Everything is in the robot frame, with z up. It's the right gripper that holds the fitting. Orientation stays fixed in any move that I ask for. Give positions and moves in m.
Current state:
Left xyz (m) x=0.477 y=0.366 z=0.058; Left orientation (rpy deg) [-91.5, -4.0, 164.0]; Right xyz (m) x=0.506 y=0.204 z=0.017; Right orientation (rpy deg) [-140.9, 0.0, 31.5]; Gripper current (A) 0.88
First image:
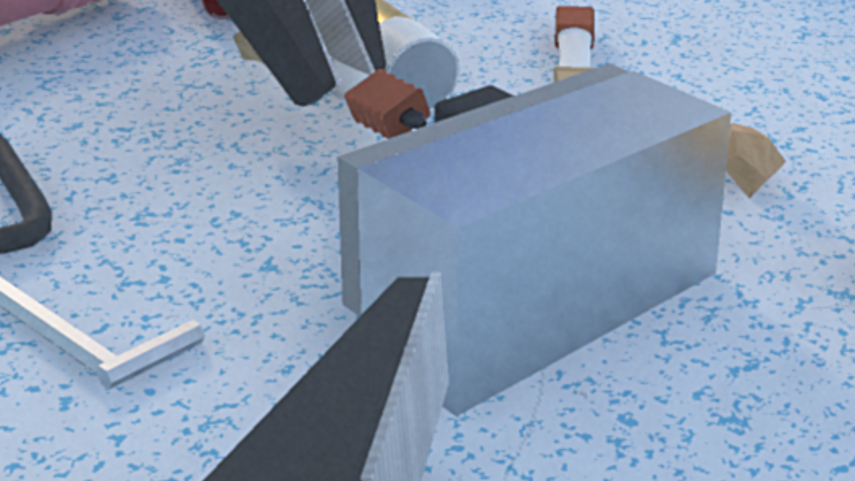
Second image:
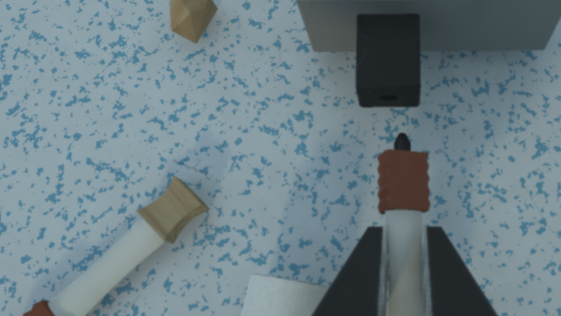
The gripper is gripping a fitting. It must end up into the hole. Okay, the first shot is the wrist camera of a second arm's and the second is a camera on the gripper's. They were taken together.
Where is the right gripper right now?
x=0.506 y=0.204 z=0.017
